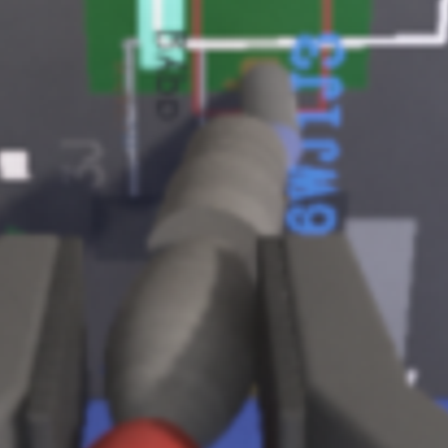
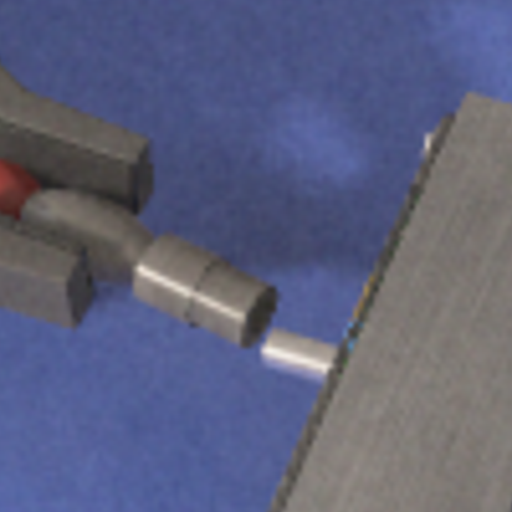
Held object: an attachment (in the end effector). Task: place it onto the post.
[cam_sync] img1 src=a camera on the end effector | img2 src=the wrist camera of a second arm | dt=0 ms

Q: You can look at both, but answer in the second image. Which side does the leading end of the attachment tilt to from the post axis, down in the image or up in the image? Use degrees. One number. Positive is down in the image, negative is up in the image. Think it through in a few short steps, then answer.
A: Leading end at (260, 317)
50 mm back along its center line: (49, 216)
If it were straight, that would be at (27, 251)
The difference has a component of 40.1 px up in the image
At about 5.1 px/mm, that's 40.1 / 5.1 = 7.9 mm
Its rear end leans asin(7.9 / 50) = 9° that way, so its leading end points down in the image
Answer: 9

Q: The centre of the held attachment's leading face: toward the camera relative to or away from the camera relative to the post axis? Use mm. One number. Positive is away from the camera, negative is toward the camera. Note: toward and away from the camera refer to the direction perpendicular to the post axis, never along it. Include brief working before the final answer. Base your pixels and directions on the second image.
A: The second image: leading end at (260, 317), post at (270, 347)
The first image: leading end at (237, 158), post at (273, 149)
Let g be the gap along the axis, d the offset away from the second image's camera, and s the offset downward in the second image
s ≈ -4.6 mm
In the second image it looks 3.4 mm out along the axis: 0.96 g - 0.28 d = 3.4
In the first image it looks 0.7 mm out along the axis: 0.49 g + 0.72 d + 0.49 s = 0.7
Solving: g = 4.0 mm, d = 1.4 mm
Answer: 1.4

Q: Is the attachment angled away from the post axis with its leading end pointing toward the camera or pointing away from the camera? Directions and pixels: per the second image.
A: toward
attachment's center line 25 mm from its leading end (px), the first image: (207, 268)
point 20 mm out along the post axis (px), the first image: (284, 234)
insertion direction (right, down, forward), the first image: [0.03, -0.52, 0.86]
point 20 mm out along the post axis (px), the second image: (171, 317)
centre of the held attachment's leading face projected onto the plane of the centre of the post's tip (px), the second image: (279, 323)
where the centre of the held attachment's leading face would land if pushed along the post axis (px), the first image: (236, 143)
